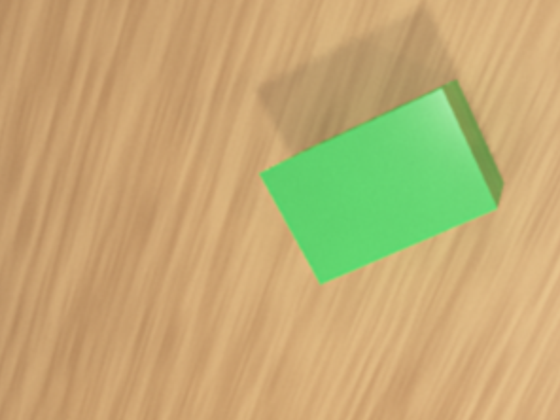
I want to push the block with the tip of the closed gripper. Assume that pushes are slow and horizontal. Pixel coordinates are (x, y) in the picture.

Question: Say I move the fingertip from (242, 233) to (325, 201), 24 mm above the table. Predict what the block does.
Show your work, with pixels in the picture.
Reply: In the picture, it goes mostly right.
The center of mass is at (391, 178).
The push's line passes through the center of mass.
Pushing right, through the center of mass, slides it with almost no turn.
Answer: It slides along with almost no turn.
